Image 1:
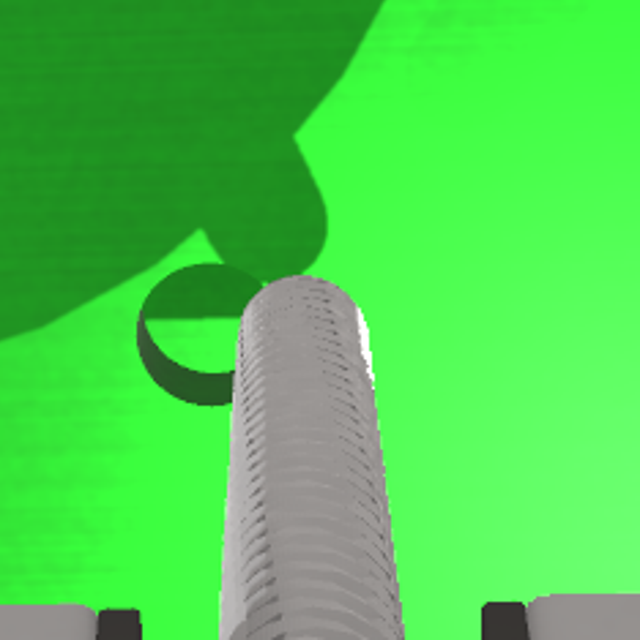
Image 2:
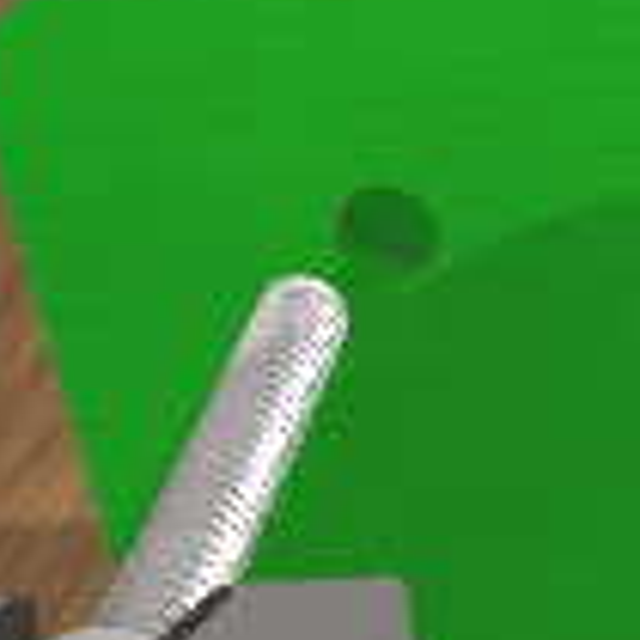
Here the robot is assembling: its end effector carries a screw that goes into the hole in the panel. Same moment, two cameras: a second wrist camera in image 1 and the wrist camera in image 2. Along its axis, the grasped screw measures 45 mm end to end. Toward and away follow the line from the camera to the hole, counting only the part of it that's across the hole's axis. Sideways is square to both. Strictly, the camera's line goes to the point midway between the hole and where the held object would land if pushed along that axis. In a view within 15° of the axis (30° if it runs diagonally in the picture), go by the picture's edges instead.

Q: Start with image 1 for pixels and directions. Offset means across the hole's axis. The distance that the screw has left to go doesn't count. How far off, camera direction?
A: 2.4 mm too close to the camera.
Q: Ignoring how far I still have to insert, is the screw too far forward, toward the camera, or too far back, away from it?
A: It's too far forward.
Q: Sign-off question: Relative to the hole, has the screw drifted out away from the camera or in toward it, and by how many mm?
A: In toward the camera, 2.4 mm
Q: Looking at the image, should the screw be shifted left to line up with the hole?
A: Yes
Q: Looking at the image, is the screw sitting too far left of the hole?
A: No
